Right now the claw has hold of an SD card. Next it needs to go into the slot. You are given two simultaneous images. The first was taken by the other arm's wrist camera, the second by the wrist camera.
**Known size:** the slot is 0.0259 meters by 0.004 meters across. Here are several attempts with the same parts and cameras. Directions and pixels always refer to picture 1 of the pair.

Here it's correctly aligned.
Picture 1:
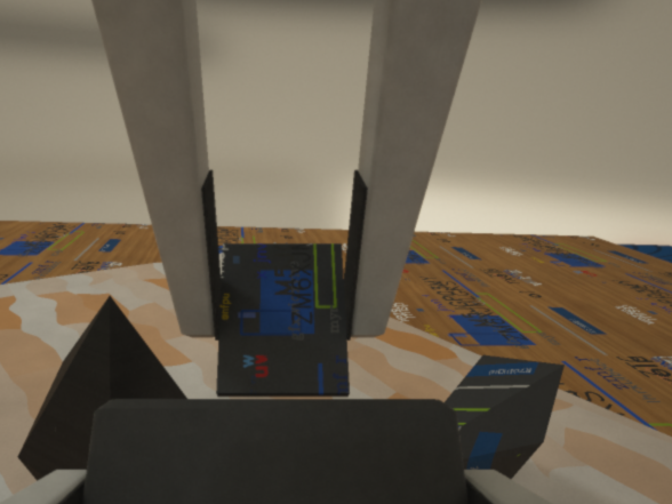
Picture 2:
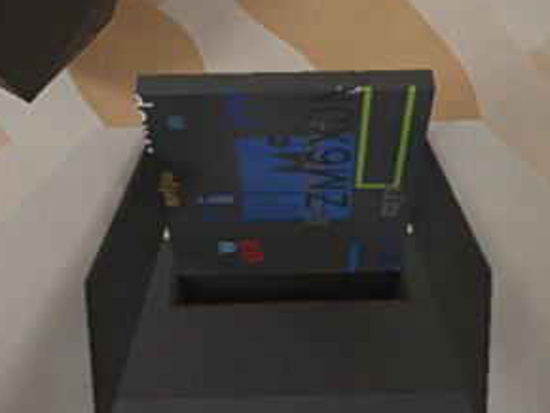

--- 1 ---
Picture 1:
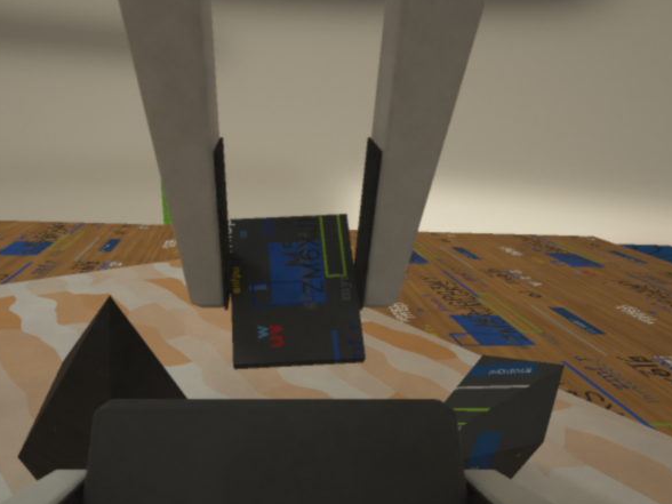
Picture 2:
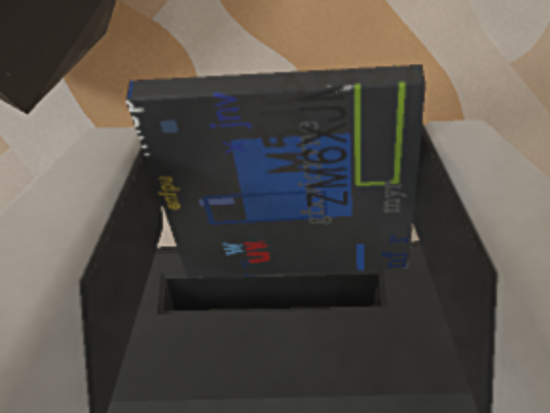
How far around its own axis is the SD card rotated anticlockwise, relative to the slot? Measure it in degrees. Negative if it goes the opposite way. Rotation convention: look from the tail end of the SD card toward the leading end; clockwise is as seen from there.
0
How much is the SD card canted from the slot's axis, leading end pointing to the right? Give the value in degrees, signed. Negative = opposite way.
3
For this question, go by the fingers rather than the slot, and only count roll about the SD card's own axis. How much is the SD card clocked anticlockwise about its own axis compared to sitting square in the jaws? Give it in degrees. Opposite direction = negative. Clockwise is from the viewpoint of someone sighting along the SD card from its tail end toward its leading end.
0
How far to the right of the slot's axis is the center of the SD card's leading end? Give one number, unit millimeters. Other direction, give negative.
3.0
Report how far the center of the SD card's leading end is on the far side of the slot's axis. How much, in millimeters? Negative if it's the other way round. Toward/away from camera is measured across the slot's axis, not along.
-1.5
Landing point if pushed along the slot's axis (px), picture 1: (300, 416)

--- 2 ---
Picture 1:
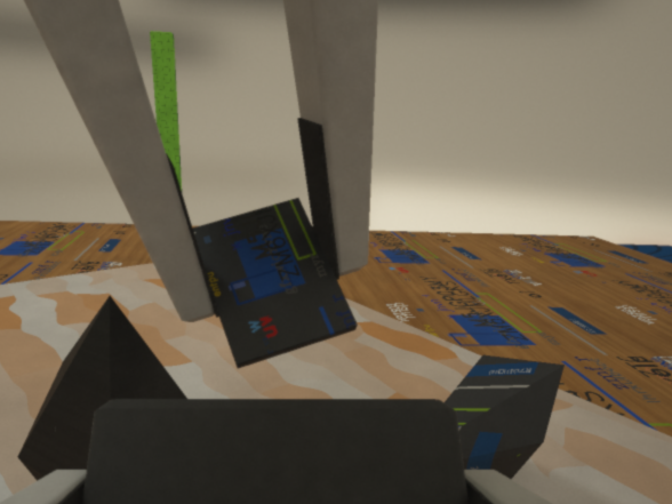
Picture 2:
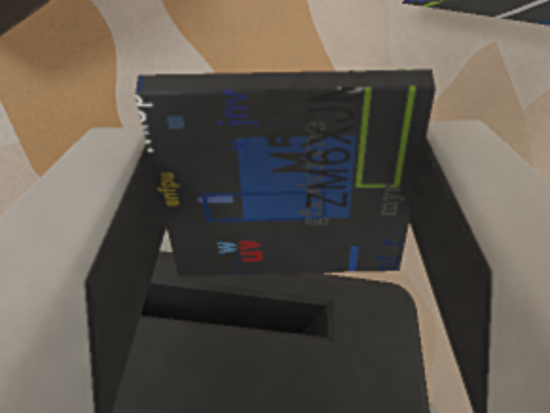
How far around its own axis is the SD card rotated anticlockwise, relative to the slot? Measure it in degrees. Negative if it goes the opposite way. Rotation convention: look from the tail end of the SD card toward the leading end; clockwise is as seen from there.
0
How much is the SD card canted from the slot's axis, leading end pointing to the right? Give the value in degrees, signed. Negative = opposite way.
20
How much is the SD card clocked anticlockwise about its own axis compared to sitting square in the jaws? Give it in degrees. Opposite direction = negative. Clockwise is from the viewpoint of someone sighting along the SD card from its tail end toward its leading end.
0
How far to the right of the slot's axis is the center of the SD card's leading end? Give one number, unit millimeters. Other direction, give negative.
2.9
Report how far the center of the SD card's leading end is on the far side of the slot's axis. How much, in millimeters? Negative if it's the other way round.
-0.3
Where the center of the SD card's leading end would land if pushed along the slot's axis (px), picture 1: (299, 418)
